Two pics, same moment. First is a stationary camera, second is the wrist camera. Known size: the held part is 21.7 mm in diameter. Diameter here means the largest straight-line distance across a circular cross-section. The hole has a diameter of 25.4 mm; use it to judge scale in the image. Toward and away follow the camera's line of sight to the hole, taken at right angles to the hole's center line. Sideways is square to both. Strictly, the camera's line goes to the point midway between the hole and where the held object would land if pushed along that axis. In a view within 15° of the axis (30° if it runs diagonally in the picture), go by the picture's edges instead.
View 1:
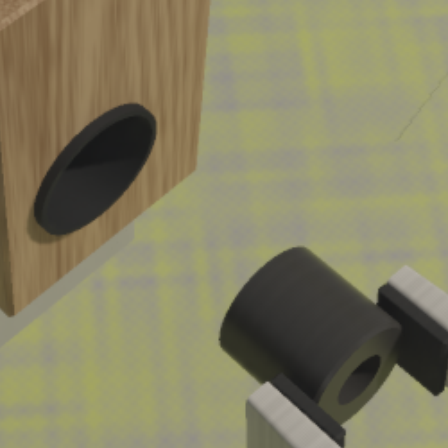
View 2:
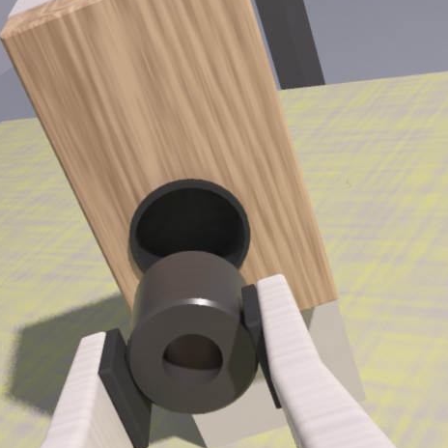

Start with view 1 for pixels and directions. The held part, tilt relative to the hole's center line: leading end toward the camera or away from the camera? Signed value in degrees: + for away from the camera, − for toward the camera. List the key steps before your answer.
If it were straight, the held part would be seen about 73° from end-on
It's seen about 67° from end-on
Its tail end leans 73 - 67 = 6° toward the camera, so its leading end points away from the camera
Answer: 6
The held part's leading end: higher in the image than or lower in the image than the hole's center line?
higher
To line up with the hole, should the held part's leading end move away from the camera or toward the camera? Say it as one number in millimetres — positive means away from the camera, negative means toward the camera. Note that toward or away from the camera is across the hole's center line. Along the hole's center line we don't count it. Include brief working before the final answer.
View 1: leading end at (267, 300), hole at (100, 173)
View 2: leading end at (192, 305), hole at (190, 239)
Let g be the gap along the axis, d the offset away from view 1's camera, and s the offset downward in view 1
s ≈ -2.7 mm
In view 1 it looks 34.1 mm out along the axis: 0.91 g + 0.4 d = 34.1
In view 2 it looks -1.3 mm across the axis (right is positive): 0.6 d - 0.8 s = -1.3
Solving: g = 40.0 mm, d = -5.8 mm
Answer: 5.8
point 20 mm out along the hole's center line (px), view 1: (180, 244)
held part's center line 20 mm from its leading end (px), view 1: (356, 377)
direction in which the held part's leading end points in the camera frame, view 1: [-0.66, -0.53, 0.53]
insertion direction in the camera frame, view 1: [-0.69, -0.58, 0.43]
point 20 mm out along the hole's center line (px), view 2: (196, 281)
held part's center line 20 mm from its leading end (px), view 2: (192, 359)
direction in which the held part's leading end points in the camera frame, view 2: [0.00, -0.47, 0.88]
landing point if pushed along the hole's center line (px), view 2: (180, 215)
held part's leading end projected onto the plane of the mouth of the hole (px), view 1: (100, 153)
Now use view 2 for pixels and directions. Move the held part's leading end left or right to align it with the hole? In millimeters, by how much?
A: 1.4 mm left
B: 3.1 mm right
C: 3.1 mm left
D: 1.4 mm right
D
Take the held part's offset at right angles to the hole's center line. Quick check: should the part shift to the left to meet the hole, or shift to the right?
It should shift to the right.
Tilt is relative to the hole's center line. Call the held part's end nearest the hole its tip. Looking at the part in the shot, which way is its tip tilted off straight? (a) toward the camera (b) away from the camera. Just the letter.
b
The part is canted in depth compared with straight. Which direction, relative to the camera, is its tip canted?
Away from the camera
